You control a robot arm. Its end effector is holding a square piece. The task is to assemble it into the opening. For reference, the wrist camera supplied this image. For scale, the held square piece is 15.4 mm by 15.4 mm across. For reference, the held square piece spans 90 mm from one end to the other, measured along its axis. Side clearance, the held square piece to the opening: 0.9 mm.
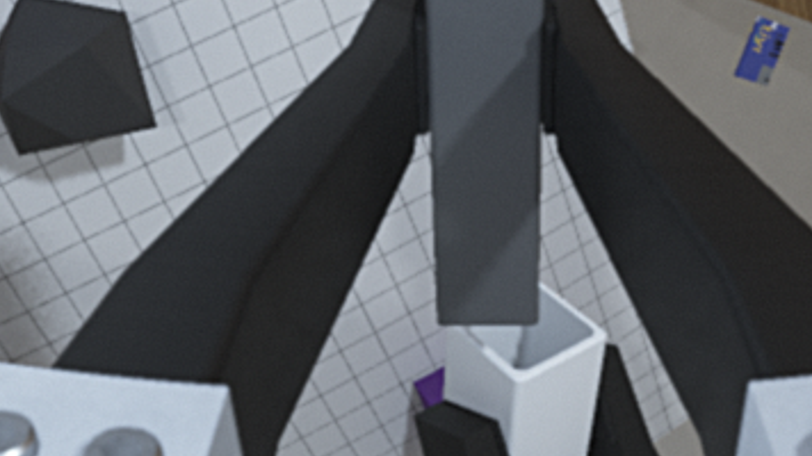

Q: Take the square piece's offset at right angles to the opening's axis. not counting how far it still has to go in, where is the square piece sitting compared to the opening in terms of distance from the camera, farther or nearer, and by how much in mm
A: nearer, 6.3 mm
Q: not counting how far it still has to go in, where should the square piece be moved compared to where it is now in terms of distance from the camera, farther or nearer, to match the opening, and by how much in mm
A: farther, 6.3 mm
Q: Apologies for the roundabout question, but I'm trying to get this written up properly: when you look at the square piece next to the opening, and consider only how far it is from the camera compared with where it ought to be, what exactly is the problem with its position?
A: It's too close to the camera
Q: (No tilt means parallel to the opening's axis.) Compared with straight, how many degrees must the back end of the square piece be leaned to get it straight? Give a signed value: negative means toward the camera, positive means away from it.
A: -4°
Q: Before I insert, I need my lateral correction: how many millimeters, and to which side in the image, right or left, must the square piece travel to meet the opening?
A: 6.7 mm, right
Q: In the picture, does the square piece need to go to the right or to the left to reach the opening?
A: It needs to go to the right.
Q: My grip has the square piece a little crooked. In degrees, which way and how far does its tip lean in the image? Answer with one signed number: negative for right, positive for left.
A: -4°
